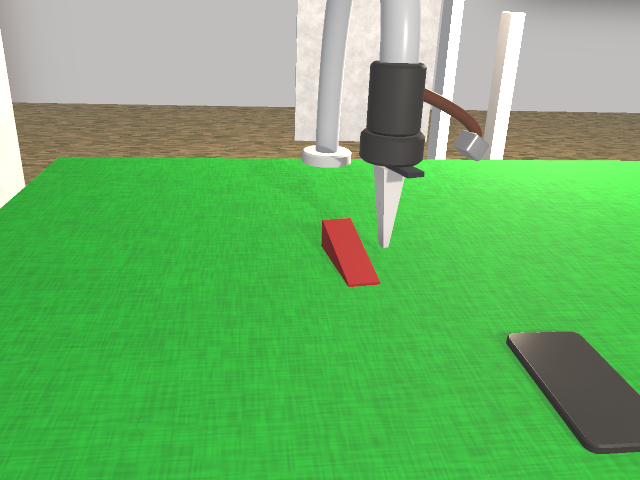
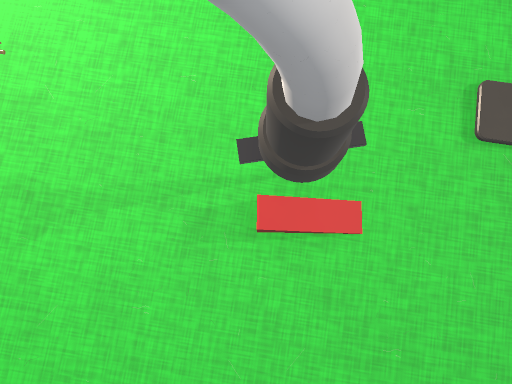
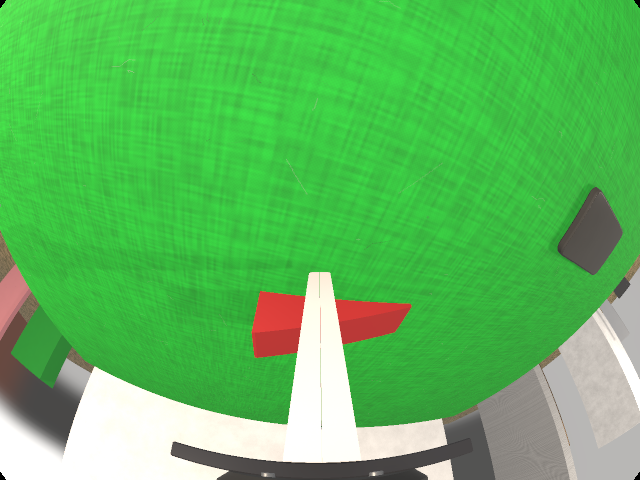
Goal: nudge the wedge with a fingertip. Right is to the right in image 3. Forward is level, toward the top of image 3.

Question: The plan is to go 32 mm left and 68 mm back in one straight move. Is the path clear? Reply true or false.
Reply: false
